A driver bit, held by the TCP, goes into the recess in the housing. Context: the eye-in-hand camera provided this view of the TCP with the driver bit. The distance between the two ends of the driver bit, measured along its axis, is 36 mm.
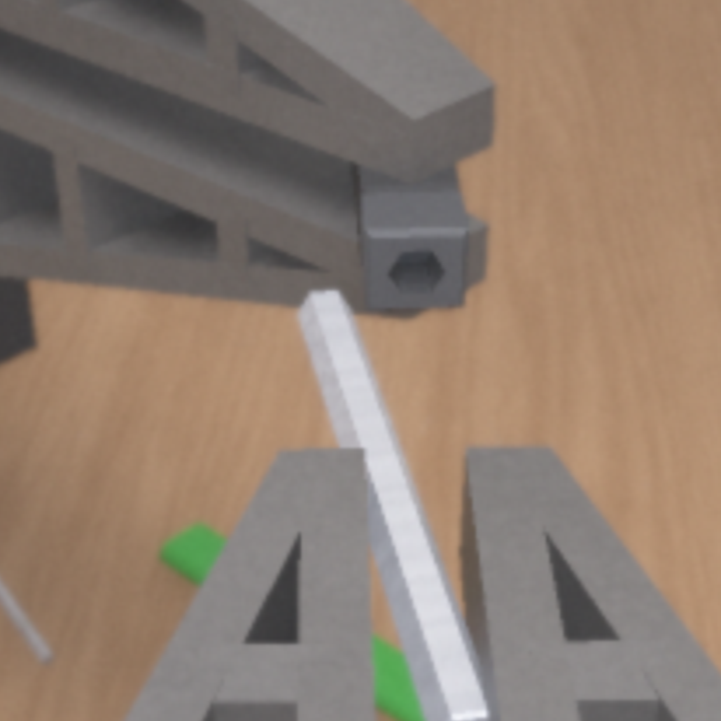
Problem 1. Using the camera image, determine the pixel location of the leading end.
(323, 309)
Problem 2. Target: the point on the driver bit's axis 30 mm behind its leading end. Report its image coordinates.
(436, 641)
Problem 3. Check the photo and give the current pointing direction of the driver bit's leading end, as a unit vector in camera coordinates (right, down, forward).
[-0.17, -0.60, 0.78]
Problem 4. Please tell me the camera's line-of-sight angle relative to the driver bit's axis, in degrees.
35.2 degrees
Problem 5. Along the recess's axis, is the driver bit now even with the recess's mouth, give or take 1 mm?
Yes
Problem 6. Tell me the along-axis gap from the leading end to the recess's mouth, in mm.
0.4 mm
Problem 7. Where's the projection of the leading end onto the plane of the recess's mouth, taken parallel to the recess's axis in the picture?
(323, 306)
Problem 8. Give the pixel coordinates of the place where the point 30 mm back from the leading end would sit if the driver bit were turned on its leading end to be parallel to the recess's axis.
(340, 636)
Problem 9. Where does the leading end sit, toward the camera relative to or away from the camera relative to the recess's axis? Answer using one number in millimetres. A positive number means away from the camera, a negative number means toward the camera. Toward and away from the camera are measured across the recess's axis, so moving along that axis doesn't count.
1.8
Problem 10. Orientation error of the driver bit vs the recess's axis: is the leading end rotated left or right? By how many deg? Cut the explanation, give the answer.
Left, 8.9 degrees
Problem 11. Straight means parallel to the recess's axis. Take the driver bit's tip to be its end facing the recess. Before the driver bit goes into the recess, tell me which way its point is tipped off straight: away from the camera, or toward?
Toward
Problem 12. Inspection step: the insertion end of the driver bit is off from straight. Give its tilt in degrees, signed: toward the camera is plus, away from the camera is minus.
2.5°
